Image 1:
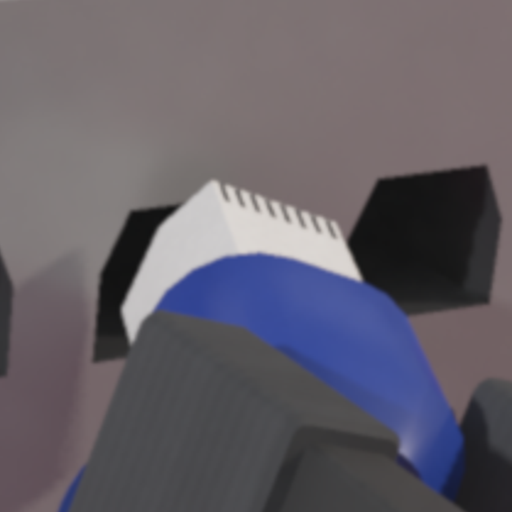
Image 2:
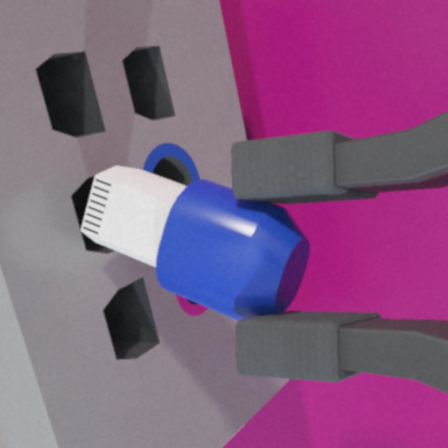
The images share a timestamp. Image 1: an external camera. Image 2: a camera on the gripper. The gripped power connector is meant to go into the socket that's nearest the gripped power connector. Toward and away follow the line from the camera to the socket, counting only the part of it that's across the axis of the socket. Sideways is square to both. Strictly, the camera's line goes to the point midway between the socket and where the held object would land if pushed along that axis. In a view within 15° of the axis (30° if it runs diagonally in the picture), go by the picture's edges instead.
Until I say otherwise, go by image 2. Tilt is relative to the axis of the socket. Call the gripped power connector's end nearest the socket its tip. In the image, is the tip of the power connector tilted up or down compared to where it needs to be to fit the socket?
up

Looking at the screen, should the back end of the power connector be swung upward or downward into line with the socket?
upward

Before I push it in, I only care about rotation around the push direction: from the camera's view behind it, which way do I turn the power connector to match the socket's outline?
Counterclockwise

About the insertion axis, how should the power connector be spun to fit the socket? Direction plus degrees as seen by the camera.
CCW 18°

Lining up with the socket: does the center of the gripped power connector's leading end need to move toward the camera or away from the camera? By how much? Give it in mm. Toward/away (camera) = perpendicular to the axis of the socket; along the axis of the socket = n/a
away, 2.5 mm

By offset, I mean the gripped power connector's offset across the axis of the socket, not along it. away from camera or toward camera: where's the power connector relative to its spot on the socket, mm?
toward camera, 2.5 mm

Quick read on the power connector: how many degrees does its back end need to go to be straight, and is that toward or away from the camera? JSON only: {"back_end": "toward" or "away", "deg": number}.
{"back_end": "toward", "deg": 7}

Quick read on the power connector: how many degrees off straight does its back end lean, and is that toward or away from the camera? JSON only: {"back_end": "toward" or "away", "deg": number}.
{"back_end": "away", "deg": 7}
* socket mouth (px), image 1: (182, 277)
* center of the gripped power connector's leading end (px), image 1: (240, 269)
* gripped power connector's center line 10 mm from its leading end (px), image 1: (259, 322)
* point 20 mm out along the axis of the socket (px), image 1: (319, 372)
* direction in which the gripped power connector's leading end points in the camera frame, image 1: [-0.01, -0.46, 0.89]
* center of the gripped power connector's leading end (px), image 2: (109, 204)
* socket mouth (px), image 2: (102, 214)
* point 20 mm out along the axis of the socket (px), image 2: (183, 208)
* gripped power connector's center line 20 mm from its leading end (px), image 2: (198, 239)
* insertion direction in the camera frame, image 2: [-0.88, 0.02, 0.48]
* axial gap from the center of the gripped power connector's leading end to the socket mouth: 4.5 mm
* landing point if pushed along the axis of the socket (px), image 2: (91, 205)
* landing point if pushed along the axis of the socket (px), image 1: (210, 250)

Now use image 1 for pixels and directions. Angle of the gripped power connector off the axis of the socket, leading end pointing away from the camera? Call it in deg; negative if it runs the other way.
18

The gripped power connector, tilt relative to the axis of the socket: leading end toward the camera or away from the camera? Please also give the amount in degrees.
away, 18°

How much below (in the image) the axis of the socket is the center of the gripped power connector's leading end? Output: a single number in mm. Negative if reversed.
-3.1

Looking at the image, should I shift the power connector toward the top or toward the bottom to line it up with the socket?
Shift it toward the bottom of the image.
